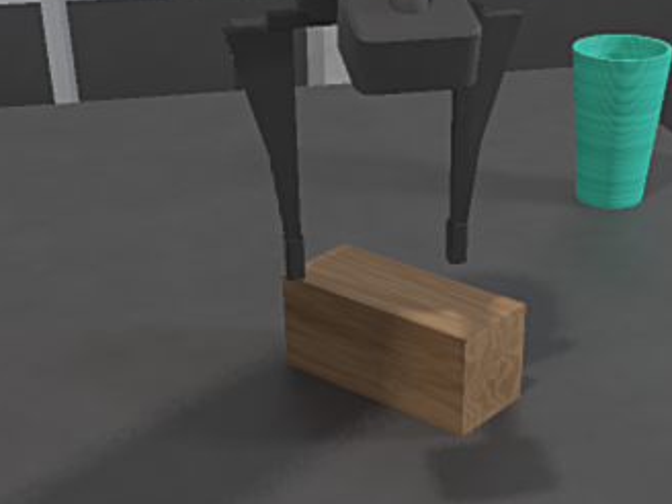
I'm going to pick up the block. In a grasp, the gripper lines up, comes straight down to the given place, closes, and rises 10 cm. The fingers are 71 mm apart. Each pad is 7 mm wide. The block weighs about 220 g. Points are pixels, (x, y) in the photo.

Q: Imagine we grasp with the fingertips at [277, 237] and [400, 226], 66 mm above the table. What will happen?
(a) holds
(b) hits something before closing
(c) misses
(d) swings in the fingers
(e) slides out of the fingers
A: c
